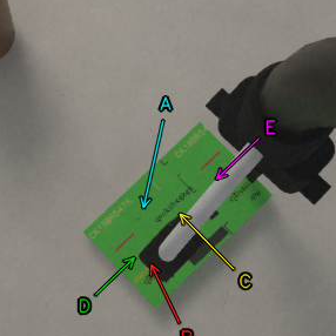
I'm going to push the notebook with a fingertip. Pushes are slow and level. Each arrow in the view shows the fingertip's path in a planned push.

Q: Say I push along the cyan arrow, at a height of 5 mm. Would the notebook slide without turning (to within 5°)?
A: No
